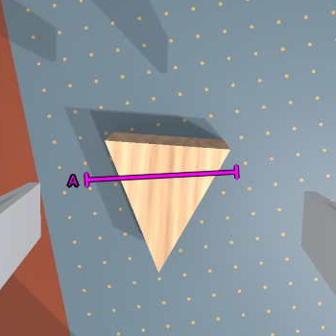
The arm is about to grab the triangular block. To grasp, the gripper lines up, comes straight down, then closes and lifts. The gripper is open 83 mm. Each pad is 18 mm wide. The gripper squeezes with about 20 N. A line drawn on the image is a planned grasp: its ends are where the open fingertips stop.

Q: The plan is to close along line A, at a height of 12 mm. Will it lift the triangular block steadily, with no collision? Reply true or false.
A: true
